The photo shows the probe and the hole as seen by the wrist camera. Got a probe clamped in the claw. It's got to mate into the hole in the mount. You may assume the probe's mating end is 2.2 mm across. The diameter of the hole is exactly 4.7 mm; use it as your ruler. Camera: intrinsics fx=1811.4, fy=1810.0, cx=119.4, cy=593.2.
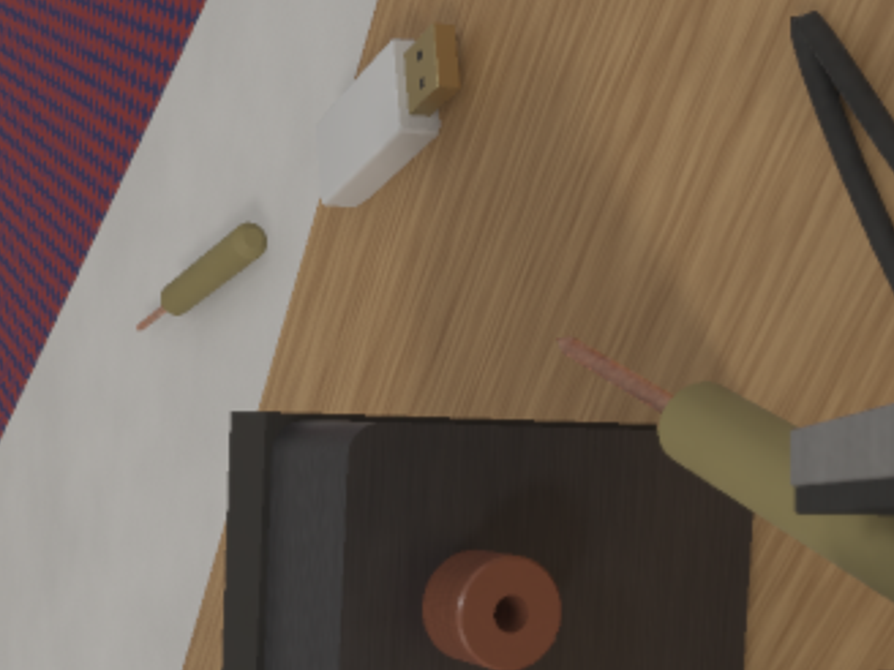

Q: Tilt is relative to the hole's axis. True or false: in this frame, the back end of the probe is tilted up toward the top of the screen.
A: False

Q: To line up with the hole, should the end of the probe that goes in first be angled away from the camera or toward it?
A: toward

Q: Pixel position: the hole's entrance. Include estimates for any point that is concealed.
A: x=511, y=614

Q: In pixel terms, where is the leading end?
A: x=557, y=339

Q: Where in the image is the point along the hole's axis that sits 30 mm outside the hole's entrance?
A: x=651, y=644

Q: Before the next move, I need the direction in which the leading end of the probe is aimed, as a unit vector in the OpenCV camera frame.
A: [-0.19, -0.37, 0.91]

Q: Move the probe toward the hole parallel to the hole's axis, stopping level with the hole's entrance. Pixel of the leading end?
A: x=528, y=341

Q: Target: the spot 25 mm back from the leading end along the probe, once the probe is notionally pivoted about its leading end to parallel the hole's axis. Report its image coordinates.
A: x=683, y=329
